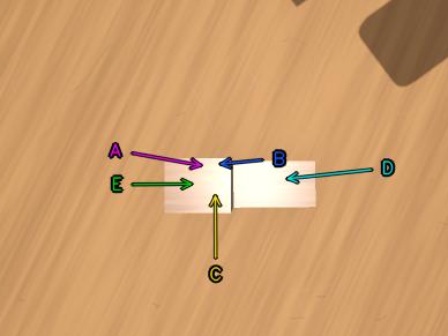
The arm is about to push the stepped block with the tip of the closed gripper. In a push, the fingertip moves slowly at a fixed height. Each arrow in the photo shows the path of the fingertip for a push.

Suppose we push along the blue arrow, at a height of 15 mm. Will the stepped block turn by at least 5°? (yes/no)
yes
